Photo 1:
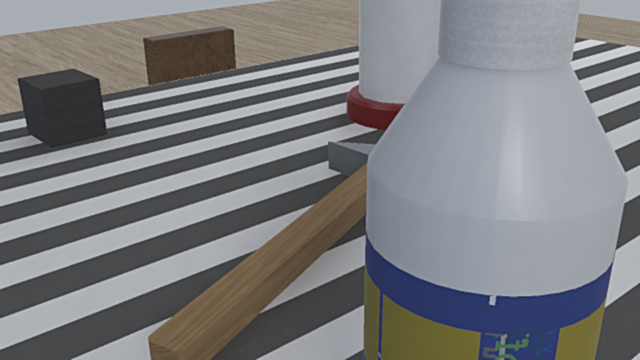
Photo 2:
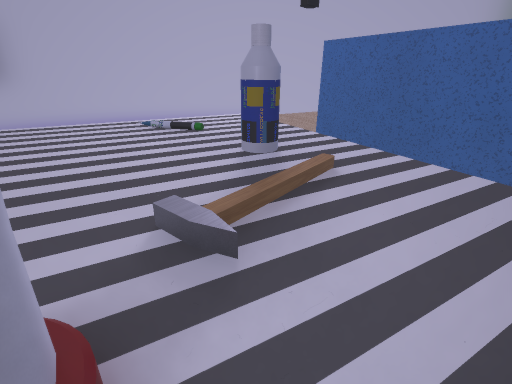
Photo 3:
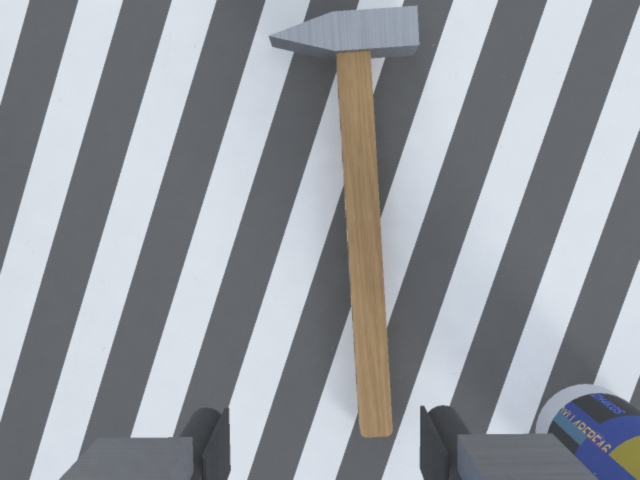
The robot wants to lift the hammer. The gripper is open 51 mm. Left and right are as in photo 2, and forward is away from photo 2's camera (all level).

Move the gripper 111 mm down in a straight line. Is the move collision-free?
Yes.
